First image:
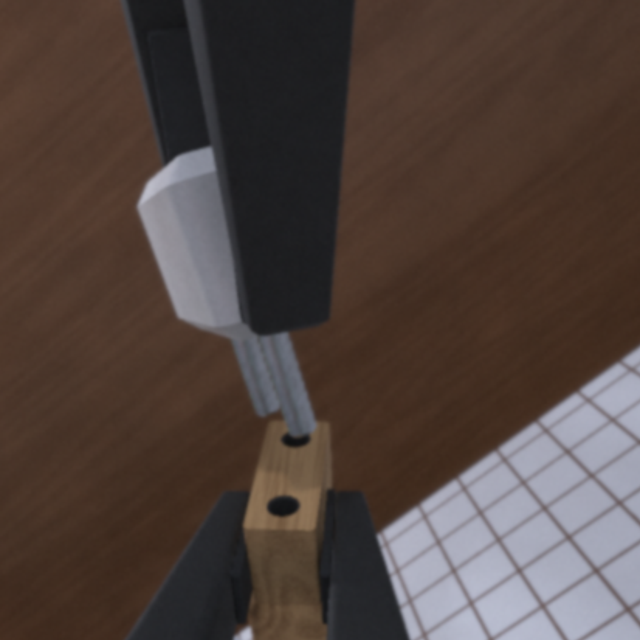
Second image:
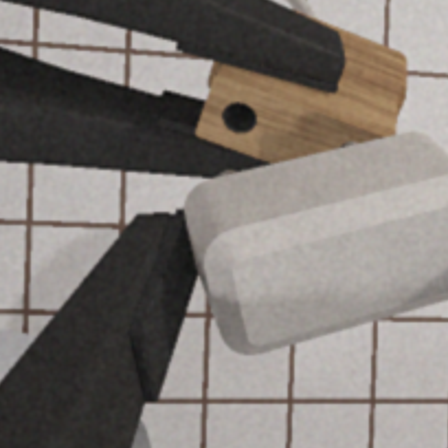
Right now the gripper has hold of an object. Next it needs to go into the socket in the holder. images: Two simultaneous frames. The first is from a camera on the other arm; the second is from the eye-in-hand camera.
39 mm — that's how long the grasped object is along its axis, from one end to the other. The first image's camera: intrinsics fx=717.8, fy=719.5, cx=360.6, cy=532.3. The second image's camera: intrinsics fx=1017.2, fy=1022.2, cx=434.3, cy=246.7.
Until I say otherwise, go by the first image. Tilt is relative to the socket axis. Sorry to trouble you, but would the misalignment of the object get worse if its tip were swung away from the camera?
No
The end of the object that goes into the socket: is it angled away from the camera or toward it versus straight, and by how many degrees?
Toward the camera, 18°
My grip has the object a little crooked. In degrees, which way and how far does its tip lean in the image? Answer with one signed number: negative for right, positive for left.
-13°
